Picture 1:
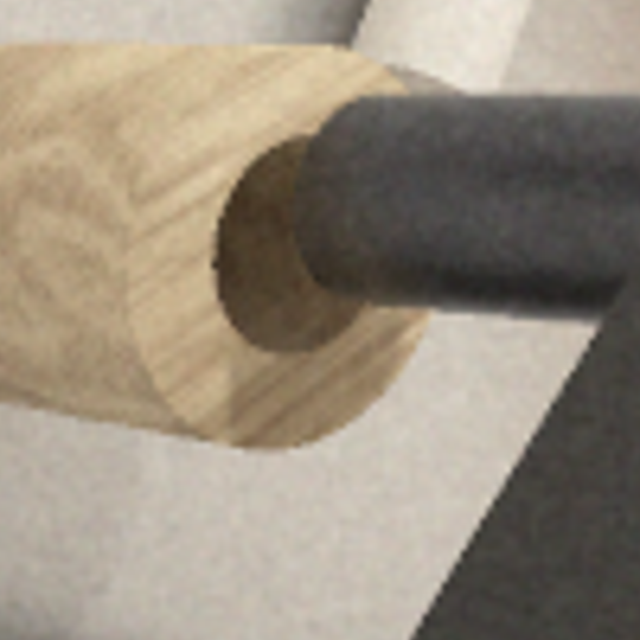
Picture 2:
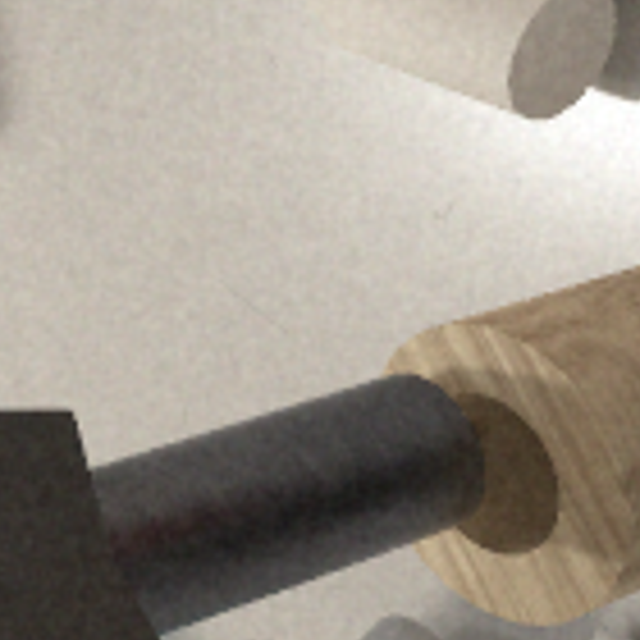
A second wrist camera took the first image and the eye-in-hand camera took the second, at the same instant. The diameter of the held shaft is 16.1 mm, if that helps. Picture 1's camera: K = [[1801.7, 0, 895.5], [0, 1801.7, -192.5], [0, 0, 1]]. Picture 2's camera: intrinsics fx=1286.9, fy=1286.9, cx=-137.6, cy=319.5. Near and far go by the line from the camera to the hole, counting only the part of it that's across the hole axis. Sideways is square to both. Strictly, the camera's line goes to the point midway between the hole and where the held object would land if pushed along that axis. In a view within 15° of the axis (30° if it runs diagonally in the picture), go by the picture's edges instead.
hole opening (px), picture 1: (304,243)
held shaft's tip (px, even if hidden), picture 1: (365,197)
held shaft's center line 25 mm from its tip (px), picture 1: (609,207)
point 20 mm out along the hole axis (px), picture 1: (493,261)
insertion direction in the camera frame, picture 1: [-0.84, 0.06, 0.53]
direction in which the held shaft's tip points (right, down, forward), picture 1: [-0.84, 0.08, 0.53]
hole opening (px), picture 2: (486,473)
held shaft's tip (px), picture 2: (430,447)
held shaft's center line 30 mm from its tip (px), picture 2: (178,532)
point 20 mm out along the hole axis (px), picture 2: (326,531)
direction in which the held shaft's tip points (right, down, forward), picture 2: [0.92, -0.23, 0.33]
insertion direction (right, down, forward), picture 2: [0.91, -0.23, 0.34]
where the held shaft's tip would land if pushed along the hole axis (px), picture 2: (453,439)
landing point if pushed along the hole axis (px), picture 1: (338,195)
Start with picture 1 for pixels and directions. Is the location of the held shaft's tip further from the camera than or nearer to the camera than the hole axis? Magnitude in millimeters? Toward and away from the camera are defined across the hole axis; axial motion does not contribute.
further, 3 mm
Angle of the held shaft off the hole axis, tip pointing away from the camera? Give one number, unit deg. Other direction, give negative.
1
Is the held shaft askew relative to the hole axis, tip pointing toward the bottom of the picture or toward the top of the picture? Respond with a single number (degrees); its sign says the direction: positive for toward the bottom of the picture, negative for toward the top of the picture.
1
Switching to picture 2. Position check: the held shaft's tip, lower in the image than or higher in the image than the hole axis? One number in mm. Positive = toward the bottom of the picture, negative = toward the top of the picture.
-4
